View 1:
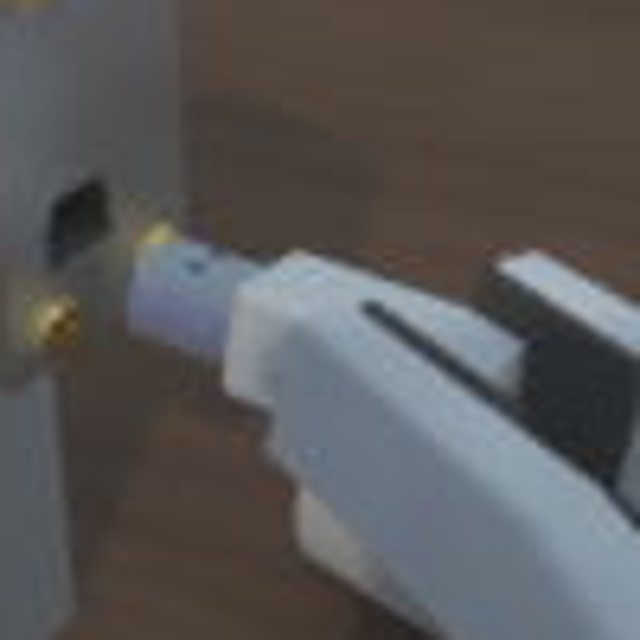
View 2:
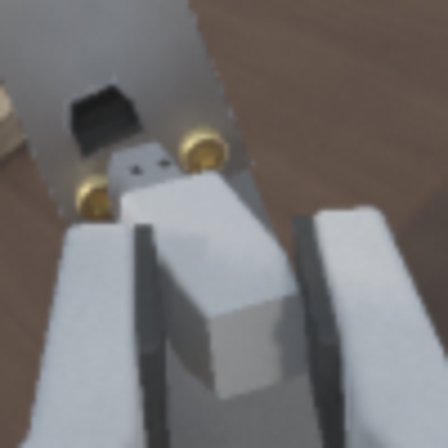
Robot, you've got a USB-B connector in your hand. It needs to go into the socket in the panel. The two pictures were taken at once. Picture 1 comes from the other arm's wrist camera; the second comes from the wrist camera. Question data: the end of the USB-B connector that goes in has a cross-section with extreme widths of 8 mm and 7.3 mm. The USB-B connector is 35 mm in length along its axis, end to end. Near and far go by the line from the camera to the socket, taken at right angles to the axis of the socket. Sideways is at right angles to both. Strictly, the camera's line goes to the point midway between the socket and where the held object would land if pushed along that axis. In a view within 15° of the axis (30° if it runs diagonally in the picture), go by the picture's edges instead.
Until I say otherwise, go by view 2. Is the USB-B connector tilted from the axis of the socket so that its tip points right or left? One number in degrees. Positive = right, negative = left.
-8

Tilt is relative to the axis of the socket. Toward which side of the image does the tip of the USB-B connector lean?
Left

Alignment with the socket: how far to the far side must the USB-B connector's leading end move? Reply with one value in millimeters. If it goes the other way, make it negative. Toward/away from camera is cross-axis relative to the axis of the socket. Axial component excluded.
-3.7

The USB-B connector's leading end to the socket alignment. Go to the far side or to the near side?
Near side

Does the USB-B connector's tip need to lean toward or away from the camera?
It needs to lean toward the camera.

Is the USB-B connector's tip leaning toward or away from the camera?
It's leaning away from the camera.

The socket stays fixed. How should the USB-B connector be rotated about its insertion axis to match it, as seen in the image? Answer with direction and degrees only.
counterclockwise 15 degrees

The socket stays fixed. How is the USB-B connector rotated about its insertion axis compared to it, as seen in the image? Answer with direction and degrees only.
clockwise 15 degrees
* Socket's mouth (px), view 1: [78, 220]
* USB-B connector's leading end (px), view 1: [152, 279]
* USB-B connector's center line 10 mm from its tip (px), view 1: [241, 312]
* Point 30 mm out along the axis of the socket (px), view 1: [325, 352]
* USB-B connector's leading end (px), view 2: [137, 174]
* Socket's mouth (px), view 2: [103, 119]
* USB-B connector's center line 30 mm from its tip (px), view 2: [237, 313]
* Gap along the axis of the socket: 8.4 mm
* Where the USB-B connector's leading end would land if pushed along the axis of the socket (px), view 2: [123, 139]
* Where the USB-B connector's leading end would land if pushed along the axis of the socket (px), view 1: [90, 245]

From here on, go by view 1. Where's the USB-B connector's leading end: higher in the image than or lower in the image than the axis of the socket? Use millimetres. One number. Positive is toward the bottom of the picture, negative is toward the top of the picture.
1.5

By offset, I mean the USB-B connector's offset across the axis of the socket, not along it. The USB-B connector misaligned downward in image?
Yes

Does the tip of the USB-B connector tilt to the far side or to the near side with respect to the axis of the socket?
Near side

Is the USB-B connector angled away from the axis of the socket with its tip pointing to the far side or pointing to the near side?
Near side
